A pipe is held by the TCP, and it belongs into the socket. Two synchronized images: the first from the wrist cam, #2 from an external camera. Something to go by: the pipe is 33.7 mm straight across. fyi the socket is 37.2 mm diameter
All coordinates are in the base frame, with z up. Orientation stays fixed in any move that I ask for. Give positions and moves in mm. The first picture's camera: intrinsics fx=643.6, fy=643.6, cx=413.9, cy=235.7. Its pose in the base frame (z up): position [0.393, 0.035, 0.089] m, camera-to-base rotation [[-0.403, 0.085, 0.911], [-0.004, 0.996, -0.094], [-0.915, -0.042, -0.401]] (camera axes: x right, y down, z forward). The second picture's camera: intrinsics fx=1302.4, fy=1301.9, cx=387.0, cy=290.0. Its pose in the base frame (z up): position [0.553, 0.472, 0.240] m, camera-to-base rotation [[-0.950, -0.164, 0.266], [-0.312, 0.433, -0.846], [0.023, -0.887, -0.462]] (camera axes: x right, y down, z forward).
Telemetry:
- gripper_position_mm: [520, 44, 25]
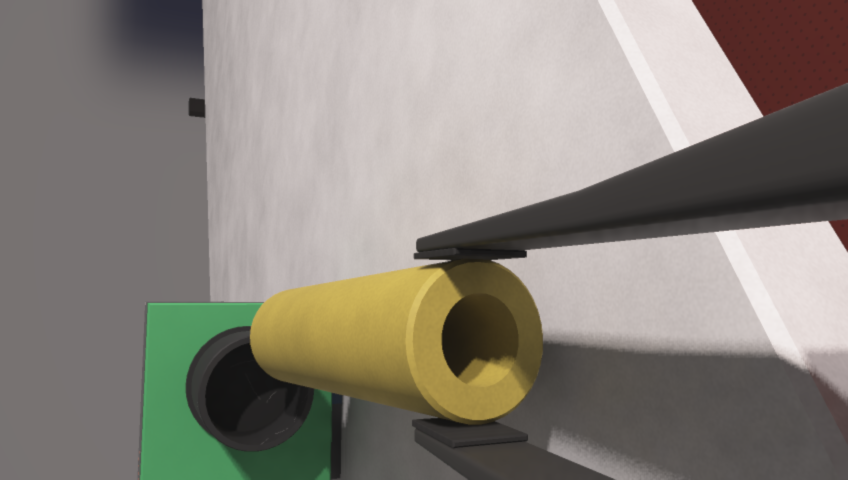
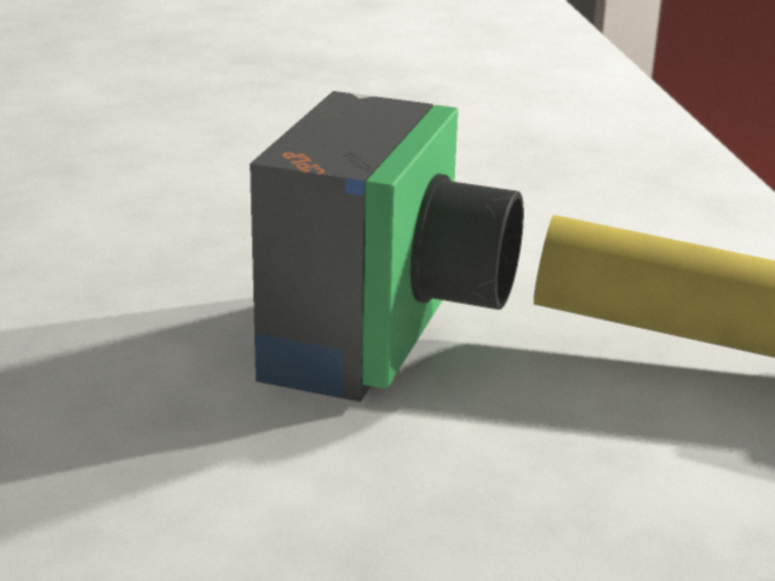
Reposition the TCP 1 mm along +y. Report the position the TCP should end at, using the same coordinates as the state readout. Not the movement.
[520, 45, 25]
